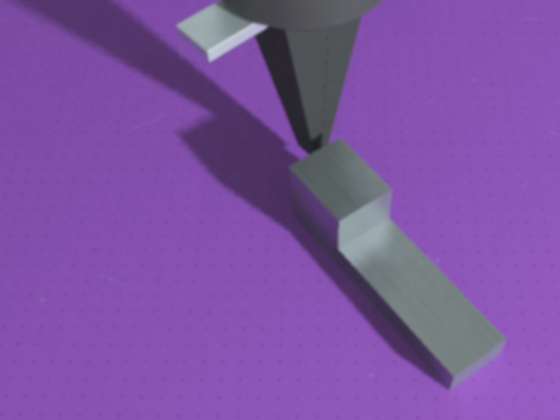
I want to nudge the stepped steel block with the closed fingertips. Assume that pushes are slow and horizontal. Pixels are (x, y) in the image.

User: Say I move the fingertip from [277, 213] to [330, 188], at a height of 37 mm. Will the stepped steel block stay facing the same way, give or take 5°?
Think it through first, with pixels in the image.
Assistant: In the image, it goes mostly right.
The center of mass is at [374, 246]. Projected to the push's height, it's at [376, 223].
The push's line passes above the center of mass.
Pushing right, above the center of mass, turns it clockwise.
Answer: No.
